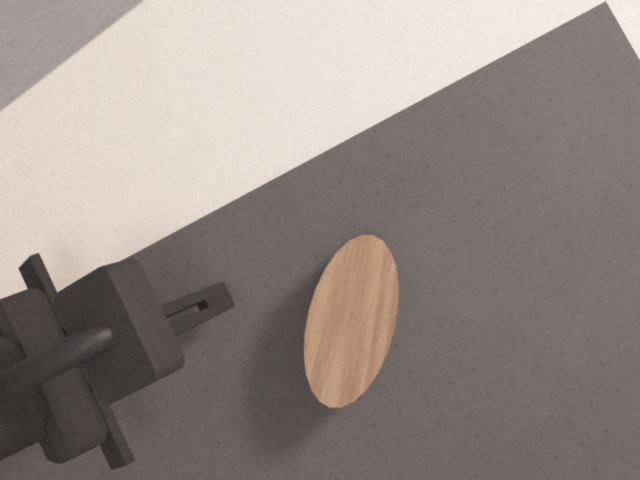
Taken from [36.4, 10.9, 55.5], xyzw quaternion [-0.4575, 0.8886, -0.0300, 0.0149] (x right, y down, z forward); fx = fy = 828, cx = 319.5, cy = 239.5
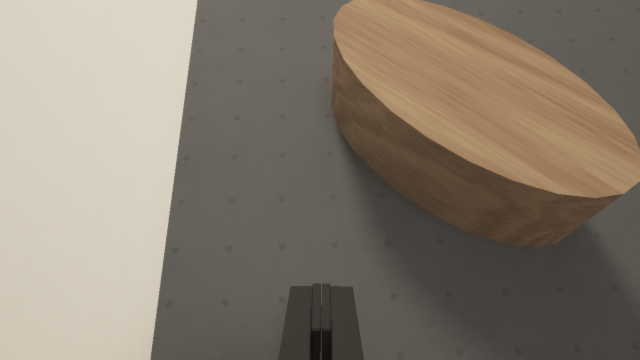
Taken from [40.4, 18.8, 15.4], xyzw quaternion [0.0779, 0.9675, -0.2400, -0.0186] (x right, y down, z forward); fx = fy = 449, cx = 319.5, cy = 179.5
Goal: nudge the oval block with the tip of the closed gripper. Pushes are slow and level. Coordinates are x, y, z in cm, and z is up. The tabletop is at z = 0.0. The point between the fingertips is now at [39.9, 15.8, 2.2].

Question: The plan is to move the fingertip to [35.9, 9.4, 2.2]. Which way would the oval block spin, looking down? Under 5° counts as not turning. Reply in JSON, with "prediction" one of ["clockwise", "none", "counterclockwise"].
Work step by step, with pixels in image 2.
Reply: The push goes from [321, 300] to [400, 108].
In image 2, it goes mostly up.
The center of mass is at [457, 120].
The push's line passes left of the center of mass.
Pushing up, left of the center of mass, turns it clockwise.
Answer: {"prediction": "clockwise"}

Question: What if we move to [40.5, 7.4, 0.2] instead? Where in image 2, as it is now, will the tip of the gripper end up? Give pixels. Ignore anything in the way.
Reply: [272, 112]

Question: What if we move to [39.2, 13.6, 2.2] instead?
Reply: [329, 226]

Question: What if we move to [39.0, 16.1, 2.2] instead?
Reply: [352, 305]

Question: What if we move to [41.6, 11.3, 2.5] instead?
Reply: [248, 169]

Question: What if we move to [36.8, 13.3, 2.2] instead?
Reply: [400, 206]

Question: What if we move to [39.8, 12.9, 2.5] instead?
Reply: [307, 206]
